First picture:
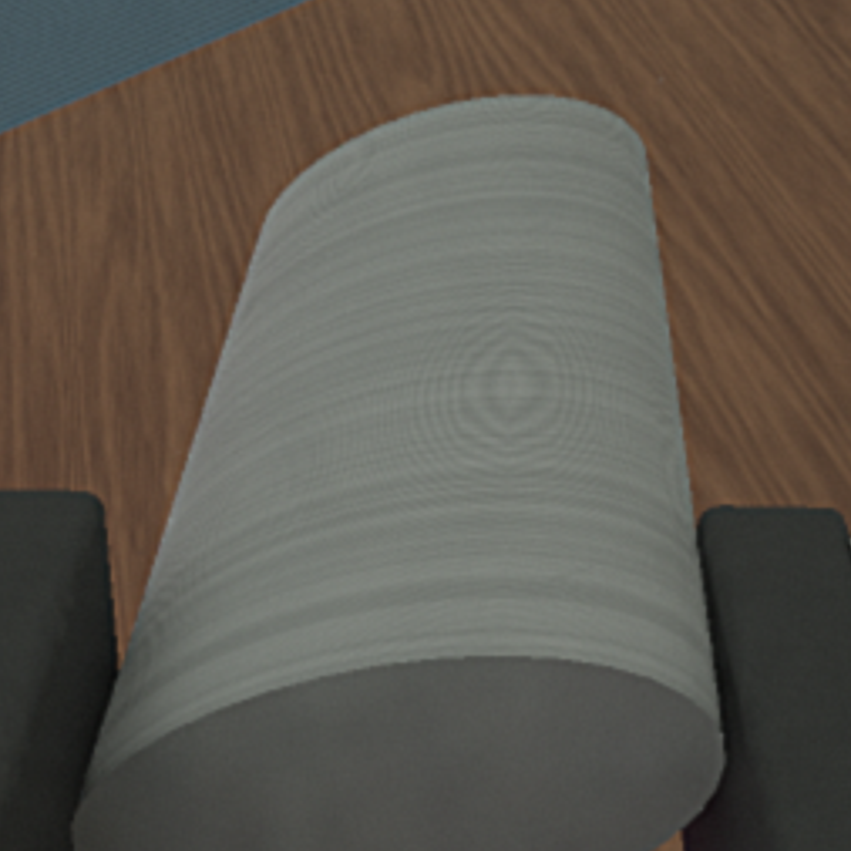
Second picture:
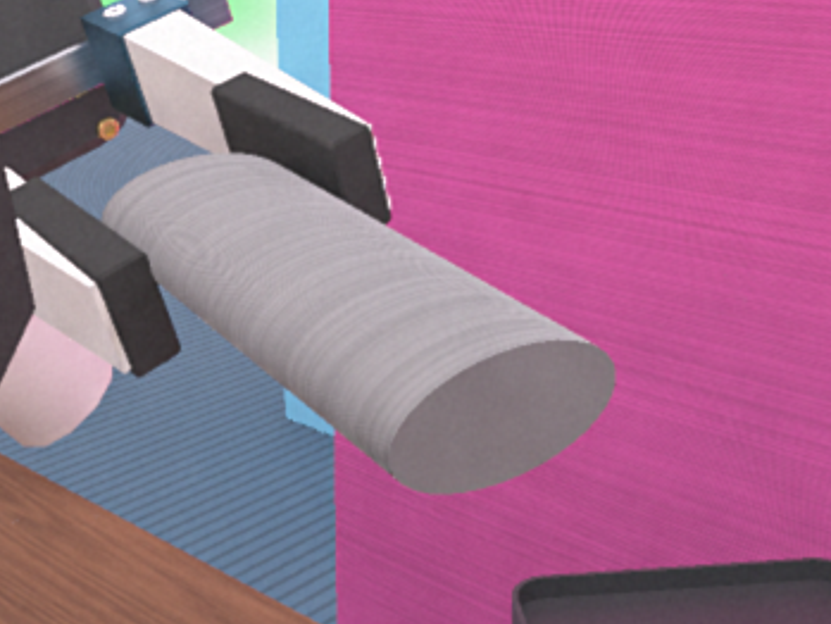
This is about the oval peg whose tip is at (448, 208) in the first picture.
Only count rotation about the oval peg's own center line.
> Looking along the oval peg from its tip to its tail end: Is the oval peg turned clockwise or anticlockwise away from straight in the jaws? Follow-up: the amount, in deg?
20° clockwise
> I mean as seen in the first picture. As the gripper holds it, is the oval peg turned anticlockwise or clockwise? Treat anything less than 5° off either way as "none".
anticlockwise
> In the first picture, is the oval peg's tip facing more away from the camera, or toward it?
away
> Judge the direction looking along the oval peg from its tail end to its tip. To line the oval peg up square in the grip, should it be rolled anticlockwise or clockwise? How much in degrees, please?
20° clockwise
